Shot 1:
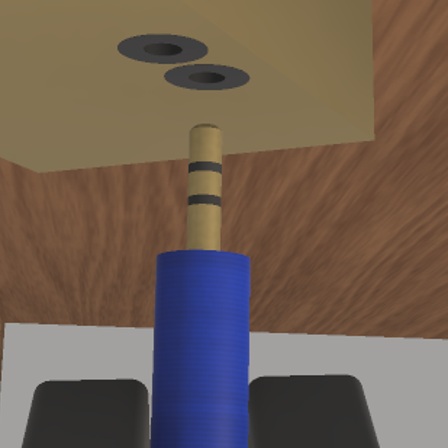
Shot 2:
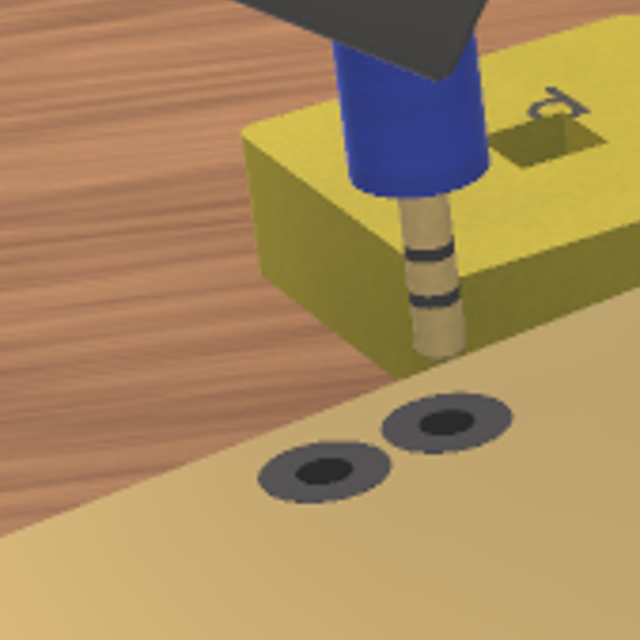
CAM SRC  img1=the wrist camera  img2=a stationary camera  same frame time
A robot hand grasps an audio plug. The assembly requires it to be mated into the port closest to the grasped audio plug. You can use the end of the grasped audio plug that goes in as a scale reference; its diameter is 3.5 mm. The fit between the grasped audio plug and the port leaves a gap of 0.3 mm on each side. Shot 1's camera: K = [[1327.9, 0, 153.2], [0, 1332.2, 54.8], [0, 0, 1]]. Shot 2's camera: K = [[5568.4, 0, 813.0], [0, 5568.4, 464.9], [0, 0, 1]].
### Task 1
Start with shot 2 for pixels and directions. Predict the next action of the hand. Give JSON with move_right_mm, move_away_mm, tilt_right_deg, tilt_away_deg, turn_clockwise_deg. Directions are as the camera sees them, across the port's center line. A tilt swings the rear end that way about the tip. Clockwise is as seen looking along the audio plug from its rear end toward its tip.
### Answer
{"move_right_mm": -0.2, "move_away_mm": 0.0, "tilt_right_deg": 0, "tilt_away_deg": 0, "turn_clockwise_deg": 0}

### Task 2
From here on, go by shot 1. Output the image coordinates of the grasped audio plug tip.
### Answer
[206, 126]

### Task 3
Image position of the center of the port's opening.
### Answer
[206, 77]

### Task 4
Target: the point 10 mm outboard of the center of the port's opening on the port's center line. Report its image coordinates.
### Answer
[204, 168]

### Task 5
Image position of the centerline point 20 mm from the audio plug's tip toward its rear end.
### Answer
[201, 317]

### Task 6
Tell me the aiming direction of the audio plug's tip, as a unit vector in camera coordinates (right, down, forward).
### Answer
[0.03, -0.95, 0.32]

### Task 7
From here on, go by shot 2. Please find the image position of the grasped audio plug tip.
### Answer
[441, 352]

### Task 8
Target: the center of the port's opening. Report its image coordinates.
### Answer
[446, 423]

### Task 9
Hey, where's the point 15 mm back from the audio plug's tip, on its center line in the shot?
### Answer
[418, 155]

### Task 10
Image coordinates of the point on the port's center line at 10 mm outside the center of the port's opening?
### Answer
[431, 294]

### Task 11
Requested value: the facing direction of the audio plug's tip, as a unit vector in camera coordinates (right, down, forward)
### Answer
[0.08, 0.89, 0.46]

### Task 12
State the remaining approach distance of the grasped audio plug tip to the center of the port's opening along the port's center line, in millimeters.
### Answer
5.4 mm

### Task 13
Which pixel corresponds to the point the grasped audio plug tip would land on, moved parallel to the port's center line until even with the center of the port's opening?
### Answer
[450, 422]

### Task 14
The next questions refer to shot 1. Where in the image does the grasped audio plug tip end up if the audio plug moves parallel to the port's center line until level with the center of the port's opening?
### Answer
[207, 78]
